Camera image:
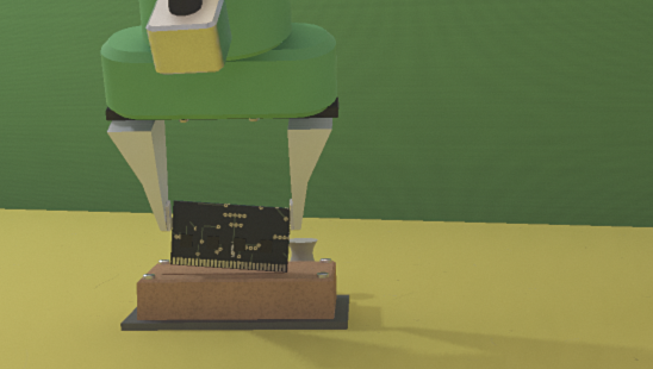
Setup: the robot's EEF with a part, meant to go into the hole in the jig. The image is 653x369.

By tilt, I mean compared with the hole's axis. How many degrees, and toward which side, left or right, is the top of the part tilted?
4 degrees, right
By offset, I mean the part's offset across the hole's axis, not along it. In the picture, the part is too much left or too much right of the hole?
Too much right
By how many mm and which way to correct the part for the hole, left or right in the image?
3 mm left
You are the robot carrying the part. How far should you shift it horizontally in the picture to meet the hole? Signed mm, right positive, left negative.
-3 mm
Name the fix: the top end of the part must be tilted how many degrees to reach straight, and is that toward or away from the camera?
3 degrees away from the camera
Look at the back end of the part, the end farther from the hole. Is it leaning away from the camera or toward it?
Toward it
